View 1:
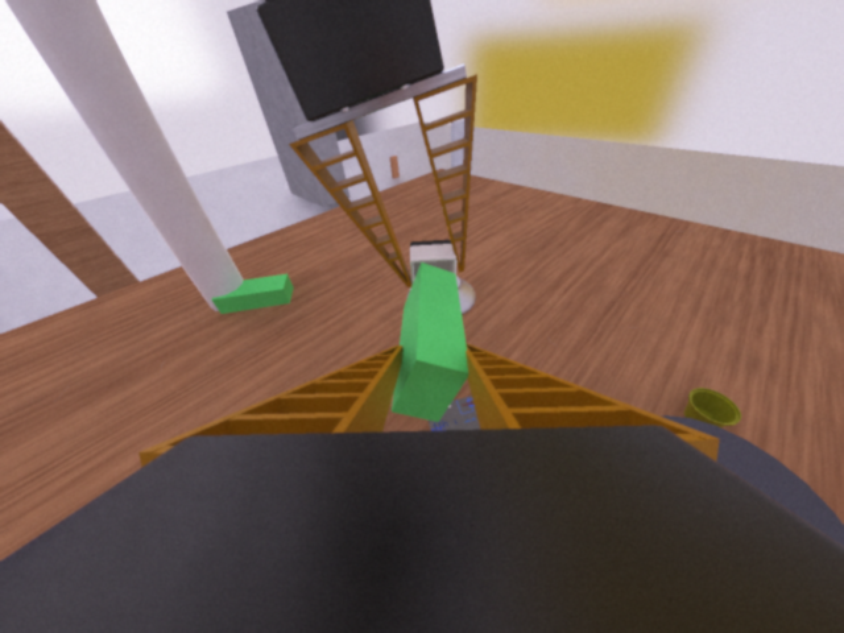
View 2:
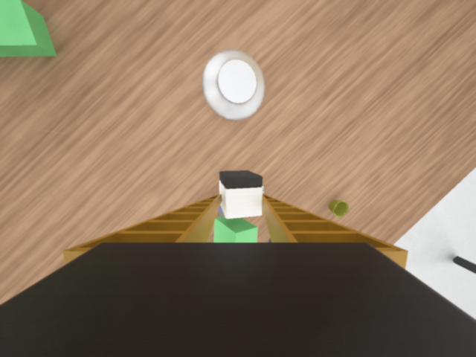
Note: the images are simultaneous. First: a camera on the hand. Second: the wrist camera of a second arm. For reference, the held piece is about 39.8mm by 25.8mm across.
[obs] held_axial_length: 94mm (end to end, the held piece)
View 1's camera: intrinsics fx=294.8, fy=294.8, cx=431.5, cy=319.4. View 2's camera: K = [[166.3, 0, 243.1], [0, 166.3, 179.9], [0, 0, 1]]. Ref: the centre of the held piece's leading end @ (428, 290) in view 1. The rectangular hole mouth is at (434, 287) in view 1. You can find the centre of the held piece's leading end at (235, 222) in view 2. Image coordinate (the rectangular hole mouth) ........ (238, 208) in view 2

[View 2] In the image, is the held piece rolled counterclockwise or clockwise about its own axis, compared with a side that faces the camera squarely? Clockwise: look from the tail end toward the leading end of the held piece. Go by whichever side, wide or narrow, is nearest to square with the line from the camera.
Clockwise
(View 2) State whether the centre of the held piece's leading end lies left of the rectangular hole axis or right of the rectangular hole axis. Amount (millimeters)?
Left, 3.6 mm
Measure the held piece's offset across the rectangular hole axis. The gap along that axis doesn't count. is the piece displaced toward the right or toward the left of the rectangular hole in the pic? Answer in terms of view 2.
toward the left
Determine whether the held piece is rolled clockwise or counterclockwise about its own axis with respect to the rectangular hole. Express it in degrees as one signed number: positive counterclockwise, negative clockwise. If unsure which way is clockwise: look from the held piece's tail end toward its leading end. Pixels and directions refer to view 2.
-22
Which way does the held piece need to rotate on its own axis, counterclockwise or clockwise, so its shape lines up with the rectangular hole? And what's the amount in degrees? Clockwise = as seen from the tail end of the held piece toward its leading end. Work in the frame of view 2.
Counterclockwise, 22 degrees
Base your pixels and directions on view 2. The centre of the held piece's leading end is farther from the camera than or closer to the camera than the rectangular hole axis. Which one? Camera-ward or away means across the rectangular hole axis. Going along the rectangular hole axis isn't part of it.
Closer
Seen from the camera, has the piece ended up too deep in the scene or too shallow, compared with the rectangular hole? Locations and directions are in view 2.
Too shallow
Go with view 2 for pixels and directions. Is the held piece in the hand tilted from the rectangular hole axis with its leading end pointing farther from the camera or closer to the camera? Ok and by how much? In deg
Farther, 1 degree
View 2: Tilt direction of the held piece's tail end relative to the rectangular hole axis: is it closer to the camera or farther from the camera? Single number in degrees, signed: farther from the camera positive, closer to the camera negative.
-1
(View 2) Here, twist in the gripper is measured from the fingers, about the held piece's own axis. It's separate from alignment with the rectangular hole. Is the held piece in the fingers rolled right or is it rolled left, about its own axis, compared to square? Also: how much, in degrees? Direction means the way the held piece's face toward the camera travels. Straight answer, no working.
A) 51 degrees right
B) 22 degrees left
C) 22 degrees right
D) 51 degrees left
C
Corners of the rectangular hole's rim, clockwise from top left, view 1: (413, 263), (453, 261), (452, 309), (417, 311)
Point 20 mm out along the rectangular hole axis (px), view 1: (436, 301)
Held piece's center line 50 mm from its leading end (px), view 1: (428, 334)
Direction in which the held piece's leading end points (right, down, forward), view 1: [-0.01, -0.61, 0.80]
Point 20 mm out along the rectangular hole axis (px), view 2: (238, 226)
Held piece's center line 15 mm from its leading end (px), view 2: (234, 236)
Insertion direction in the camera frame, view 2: [0.00, -0.99, -0.17]
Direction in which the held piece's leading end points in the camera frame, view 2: [0.06, -0.99, -0.15]
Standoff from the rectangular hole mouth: 12.8 mm
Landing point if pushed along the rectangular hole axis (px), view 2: (235, 210)
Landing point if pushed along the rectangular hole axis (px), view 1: (427, 282)
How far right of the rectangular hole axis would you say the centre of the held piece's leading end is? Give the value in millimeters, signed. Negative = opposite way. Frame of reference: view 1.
-4.4
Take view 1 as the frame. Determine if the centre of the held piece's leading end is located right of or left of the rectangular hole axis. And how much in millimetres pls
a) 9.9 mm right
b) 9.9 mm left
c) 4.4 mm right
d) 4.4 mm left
d
